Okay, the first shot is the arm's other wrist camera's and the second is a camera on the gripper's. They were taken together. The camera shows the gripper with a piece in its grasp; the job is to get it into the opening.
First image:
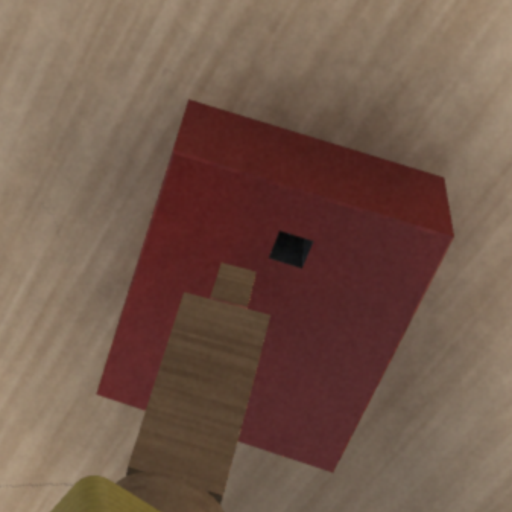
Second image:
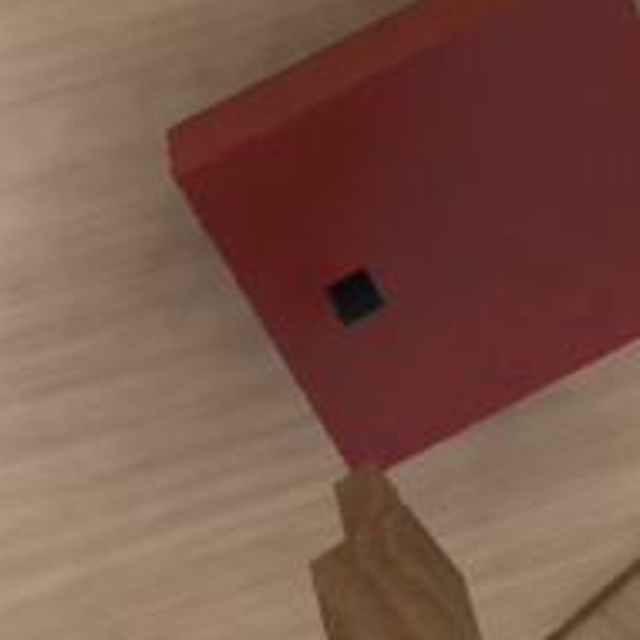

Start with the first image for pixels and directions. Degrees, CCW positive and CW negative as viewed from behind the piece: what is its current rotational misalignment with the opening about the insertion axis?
6°
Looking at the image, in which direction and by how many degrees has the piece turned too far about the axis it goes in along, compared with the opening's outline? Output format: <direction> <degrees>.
counterclockwise 6
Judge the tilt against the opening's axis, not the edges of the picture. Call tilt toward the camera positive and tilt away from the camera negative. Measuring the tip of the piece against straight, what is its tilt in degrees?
-3°
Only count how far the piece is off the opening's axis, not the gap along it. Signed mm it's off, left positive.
5.8 mm
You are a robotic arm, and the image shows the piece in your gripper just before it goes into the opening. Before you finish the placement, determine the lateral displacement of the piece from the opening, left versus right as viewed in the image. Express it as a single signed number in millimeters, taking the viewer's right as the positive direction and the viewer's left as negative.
-5.8 mm
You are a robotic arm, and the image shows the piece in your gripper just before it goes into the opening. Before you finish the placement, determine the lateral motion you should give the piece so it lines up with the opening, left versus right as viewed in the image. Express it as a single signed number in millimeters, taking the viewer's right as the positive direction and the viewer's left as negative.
+5.8 mm
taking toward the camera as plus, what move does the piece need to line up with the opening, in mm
-6.9 mm
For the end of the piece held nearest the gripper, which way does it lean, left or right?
left
